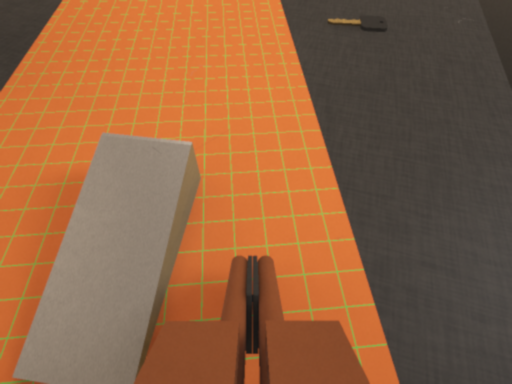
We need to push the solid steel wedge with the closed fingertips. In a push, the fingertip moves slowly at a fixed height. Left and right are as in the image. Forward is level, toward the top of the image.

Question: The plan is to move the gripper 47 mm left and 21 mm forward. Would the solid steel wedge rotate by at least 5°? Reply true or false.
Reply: false
